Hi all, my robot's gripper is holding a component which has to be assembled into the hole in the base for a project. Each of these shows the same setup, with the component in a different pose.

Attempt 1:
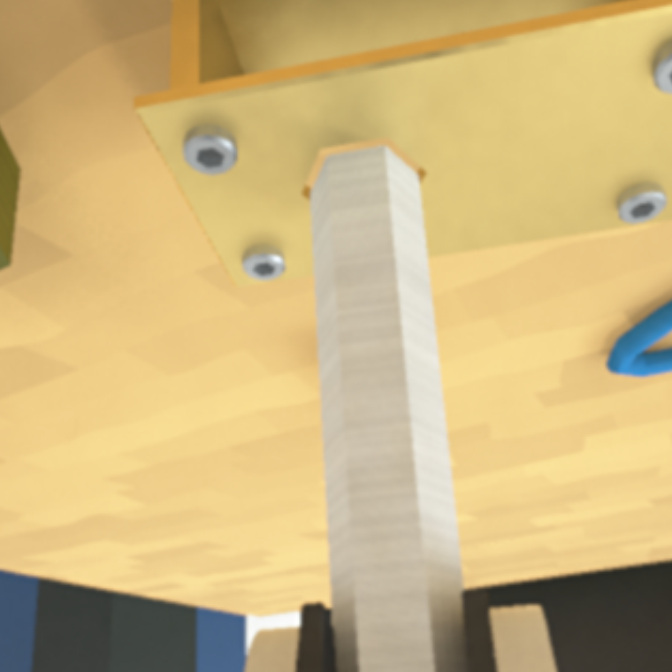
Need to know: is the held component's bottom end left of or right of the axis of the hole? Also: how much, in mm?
0 mm
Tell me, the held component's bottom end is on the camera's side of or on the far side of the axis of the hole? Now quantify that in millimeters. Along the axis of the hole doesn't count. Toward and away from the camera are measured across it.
0 mm
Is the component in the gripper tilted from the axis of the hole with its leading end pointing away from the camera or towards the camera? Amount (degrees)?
0 deg
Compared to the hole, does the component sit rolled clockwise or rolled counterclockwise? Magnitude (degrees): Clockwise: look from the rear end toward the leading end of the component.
0 deg
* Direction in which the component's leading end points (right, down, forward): [-0.06, -0.94, 0.32]

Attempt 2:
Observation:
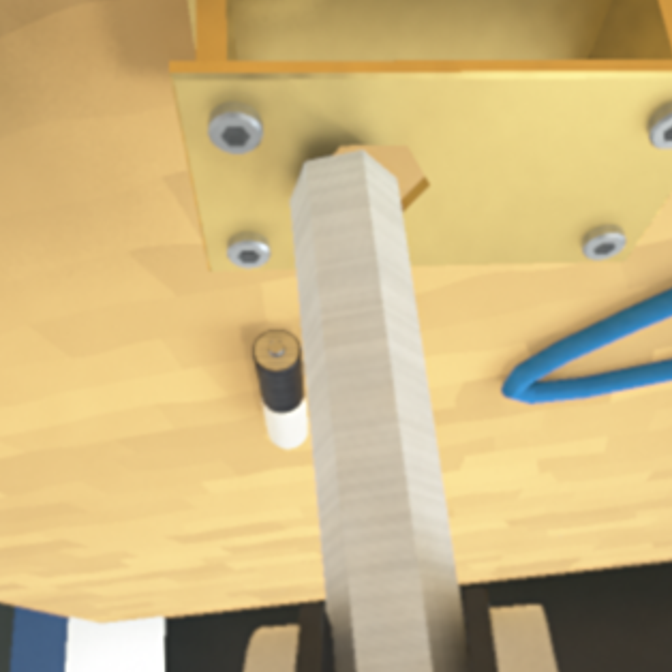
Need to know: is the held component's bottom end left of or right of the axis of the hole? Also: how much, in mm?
Left, 3 mm
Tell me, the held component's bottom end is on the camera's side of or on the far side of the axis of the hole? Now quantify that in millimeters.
Camera's side, 2 mm
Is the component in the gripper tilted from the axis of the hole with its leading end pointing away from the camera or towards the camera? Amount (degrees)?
0 deg
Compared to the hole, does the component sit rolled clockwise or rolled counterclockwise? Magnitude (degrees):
Counterclockwise, 13 deg
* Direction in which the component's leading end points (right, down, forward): [-0.10, -0.94, 0.33]

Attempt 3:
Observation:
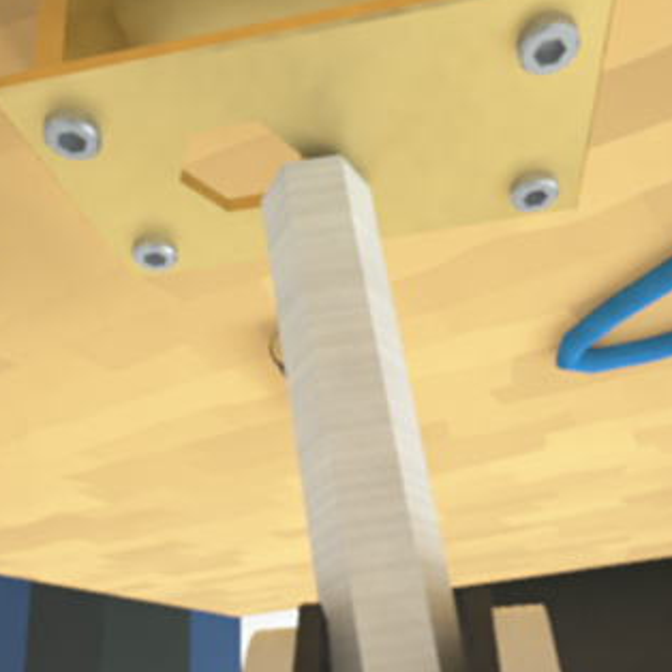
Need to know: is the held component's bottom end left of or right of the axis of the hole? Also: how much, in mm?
Right, 8 mm
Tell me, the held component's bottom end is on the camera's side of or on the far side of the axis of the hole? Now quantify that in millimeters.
Far side, 3 mm
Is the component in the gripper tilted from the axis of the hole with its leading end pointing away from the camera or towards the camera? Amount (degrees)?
Away, 1 deg
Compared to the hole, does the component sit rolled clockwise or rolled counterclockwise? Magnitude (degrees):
Clockwise, 9 deg
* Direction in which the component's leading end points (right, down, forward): [-0.15, -0.93, 0.33]

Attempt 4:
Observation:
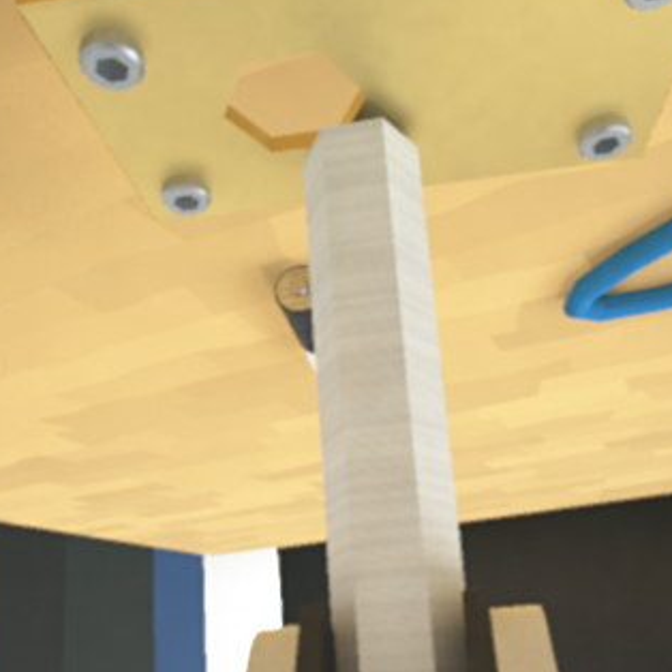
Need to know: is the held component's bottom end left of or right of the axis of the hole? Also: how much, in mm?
Right, 6 mm
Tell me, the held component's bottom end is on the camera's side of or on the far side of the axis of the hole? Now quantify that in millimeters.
Far side, 6 mm
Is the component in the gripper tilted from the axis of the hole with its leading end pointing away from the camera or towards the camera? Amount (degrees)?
0 deg
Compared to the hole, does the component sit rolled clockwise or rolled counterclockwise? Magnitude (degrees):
Counterclockwise, 3 deg
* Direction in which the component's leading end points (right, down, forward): [-0.07, -0.97, 0.23]

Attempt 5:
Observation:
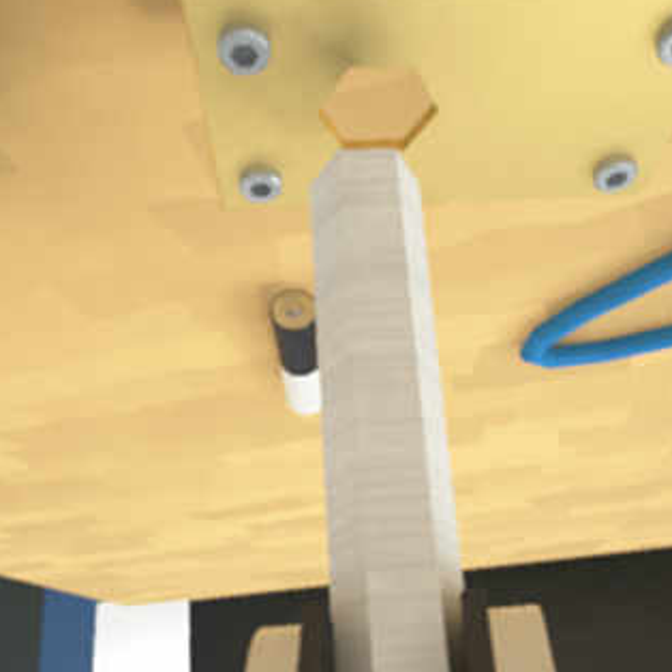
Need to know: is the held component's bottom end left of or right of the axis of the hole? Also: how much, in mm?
Left, 2 mm
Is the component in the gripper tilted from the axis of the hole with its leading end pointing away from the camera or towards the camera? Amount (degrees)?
0 deg
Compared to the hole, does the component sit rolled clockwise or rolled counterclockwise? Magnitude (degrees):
0 deg
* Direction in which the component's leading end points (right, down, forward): [-0.06, -0.94, 0.32]

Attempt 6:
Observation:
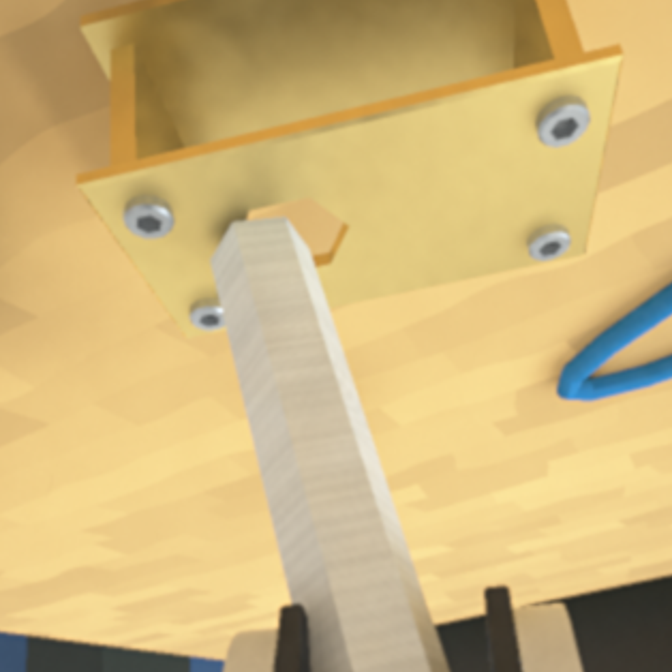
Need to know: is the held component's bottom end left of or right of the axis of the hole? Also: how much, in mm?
Left, 4 mm
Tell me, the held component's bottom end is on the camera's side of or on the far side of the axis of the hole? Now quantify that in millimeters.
Far side, 1 mm
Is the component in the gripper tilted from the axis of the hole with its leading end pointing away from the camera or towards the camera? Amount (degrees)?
Away, 8 deg
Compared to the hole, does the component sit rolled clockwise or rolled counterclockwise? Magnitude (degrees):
Clockwise, 16 deg
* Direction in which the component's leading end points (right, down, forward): [-0.26, -0.84, 0.48]

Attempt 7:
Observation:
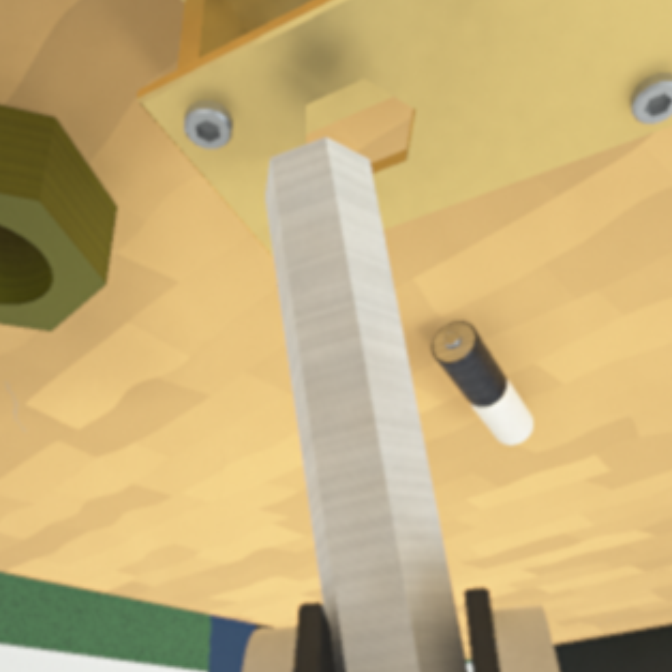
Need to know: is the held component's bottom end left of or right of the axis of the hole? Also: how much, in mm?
Left, 5 mm
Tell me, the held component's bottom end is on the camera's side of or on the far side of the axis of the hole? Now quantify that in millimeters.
Camera's side, 2 mm
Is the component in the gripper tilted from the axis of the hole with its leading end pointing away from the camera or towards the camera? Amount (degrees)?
Towards, 8 deg
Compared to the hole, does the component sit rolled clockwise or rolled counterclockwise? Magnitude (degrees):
Clockwise, 7 deg
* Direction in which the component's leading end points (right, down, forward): [-0.15, -0.95, 0.29]

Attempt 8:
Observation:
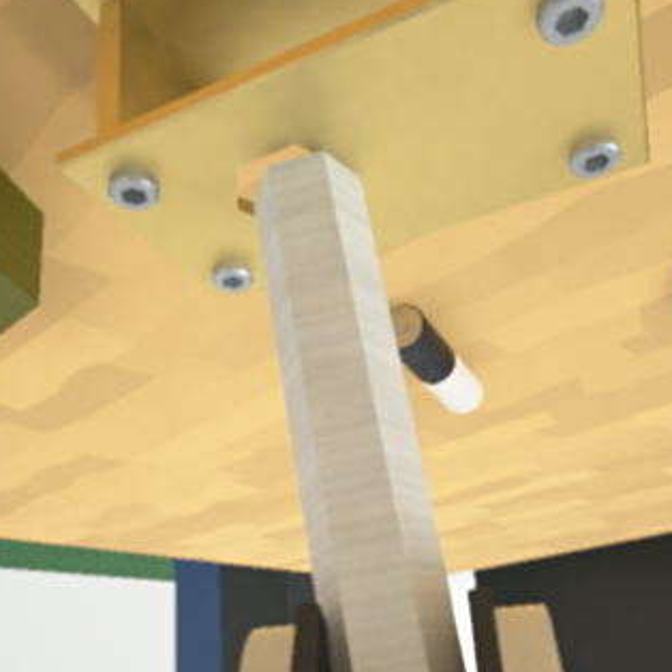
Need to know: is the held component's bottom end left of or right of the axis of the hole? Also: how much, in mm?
Right, 1 mm
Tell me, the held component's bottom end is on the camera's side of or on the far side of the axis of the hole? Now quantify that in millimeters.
Camera's side, 1 mm
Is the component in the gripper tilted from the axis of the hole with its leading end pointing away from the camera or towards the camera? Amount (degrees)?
Away, 2 deg
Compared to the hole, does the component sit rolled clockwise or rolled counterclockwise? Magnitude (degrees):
Clockwise, 14 deg
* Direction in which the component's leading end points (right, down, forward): [-0.17, -0.93, 0.32]
